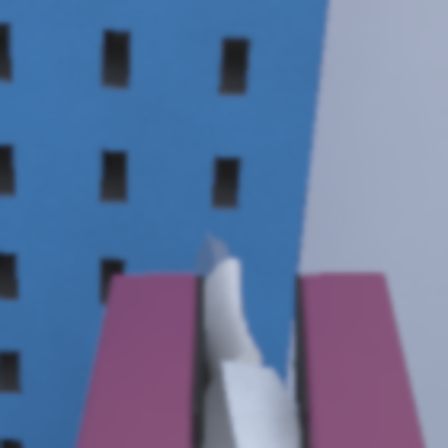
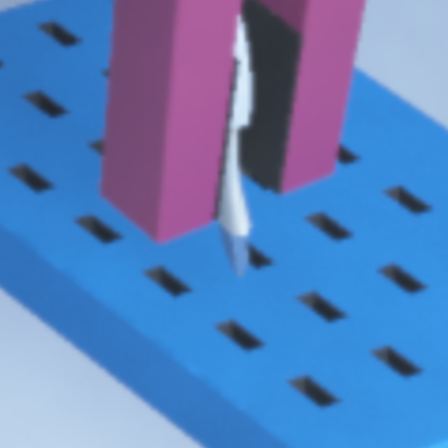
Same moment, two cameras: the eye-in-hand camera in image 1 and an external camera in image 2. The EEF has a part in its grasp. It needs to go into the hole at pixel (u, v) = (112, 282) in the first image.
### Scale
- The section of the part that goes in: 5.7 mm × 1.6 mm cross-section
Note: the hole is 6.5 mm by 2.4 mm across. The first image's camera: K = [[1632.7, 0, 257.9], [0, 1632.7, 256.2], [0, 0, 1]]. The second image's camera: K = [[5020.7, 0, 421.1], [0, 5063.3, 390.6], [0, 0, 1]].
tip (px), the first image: (204, 244)
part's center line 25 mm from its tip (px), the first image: (240, 412)
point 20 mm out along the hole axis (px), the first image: (98, 408)
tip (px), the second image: (237, 271)
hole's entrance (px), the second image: (249, 253)
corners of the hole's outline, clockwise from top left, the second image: (225, 244), (241, 239), (273, 262), (257, 268)
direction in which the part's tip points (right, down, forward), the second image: [0.08, 0.79, 0.60]
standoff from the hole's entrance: 6.2 mm
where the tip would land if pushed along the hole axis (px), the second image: (235, 318)
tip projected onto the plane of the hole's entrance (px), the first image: (206, 207)
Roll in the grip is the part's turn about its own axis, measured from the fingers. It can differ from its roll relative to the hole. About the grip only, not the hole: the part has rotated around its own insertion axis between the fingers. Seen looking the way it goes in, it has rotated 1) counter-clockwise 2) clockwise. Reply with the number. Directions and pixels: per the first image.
2
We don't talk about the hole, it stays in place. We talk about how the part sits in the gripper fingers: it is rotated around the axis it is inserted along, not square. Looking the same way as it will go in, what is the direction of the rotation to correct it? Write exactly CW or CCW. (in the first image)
CCW
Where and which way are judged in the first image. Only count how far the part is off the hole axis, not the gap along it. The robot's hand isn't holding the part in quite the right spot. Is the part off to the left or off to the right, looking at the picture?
It's off to the right.
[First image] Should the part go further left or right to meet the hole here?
left
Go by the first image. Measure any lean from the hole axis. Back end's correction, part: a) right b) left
b
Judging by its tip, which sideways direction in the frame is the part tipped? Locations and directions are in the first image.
Left
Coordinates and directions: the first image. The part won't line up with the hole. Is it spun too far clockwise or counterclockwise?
It's spun 17° too far clockwise.
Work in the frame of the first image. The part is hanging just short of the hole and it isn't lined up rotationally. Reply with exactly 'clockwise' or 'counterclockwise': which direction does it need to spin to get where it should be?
counterclockwise
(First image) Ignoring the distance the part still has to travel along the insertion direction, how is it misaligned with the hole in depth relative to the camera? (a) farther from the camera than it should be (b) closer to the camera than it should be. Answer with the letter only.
b
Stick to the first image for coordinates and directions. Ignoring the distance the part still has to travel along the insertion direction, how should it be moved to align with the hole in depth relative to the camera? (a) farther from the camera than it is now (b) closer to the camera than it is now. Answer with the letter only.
a
